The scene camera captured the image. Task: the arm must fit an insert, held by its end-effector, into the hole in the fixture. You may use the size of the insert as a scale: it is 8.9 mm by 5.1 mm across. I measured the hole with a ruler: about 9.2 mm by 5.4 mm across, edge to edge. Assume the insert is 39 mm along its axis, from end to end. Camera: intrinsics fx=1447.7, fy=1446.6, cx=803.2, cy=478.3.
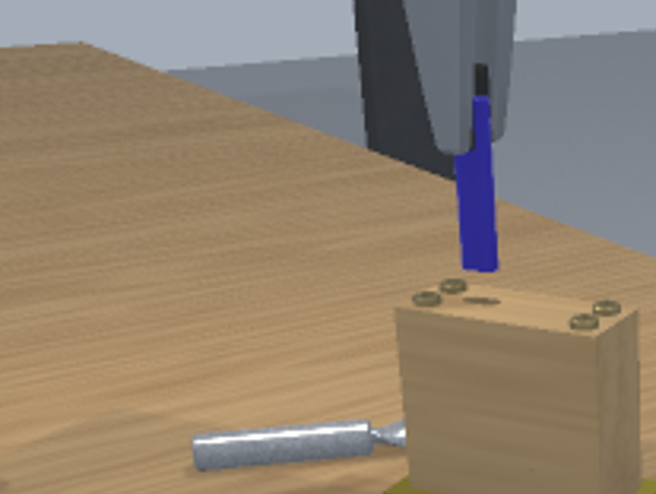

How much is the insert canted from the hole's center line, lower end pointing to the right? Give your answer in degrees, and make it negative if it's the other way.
0
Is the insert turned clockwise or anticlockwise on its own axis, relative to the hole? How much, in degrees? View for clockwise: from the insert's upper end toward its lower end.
Unclear from this view: somewhere between 18° clockwise and 20° anticlockwise. A closer look or another angle would help.
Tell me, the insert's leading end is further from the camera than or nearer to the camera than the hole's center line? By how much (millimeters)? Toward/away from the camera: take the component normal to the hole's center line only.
Can't tell exactly from this view: somewhere between 2.0 mm nearer and 9.0 mm further. A closer look or another angle would help.
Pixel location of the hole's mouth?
(482, 300)
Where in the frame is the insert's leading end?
(480, 268)
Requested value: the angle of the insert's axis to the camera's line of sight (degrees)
74
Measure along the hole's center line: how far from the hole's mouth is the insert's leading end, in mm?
7.8 mm
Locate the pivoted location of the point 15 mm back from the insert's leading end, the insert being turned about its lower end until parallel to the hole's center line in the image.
(476, 204)
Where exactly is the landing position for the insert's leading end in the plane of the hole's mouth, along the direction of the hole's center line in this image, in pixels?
(482, 300)
